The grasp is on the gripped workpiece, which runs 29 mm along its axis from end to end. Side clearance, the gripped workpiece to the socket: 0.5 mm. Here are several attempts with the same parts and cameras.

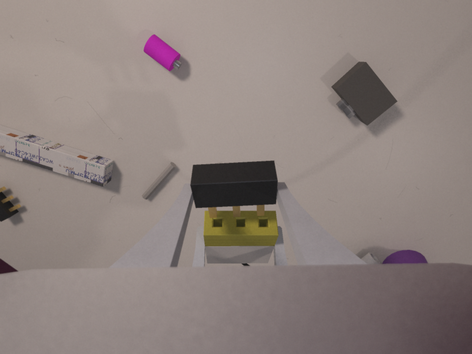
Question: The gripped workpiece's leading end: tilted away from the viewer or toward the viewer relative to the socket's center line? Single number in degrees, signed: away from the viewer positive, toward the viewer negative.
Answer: -9
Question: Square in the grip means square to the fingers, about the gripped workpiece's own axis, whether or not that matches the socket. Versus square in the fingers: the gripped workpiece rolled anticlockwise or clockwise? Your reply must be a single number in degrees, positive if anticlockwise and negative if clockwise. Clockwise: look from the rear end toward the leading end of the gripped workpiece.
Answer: 0
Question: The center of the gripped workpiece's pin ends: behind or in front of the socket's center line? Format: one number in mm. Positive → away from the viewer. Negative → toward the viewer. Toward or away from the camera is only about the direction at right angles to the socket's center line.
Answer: 1.8

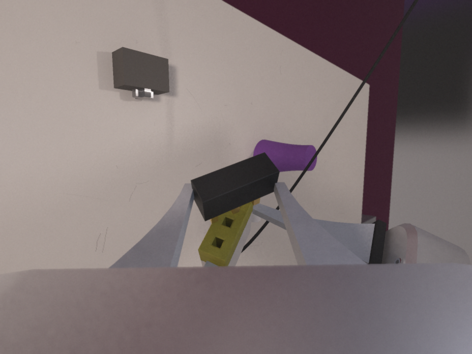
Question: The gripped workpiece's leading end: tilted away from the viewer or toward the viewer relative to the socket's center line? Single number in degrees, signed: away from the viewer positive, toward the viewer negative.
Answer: -2
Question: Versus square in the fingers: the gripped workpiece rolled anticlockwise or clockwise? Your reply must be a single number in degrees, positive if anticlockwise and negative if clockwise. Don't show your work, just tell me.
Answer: 26
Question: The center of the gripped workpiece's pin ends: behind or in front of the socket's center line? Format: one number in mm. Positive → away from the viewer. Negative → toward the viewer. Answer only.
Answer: 6.0

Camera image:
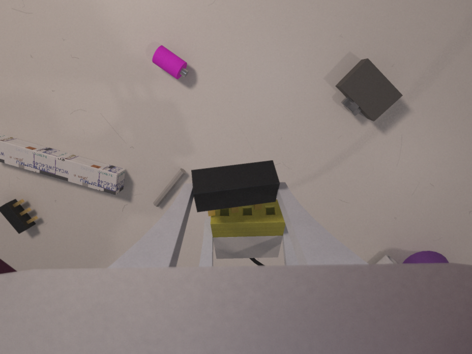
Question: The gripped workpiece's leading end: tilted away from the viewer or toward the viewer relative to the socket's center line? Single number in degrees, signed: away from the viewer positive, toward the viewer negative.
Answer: 4
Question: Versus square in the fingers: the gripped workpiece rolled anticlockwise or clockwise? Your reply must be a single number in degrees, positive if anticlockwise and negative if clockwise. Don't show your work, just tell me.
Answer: 8
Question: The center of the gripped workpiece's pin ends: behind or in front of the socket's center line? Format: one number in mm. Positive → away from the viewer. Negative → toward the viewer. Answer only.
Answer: 0.0
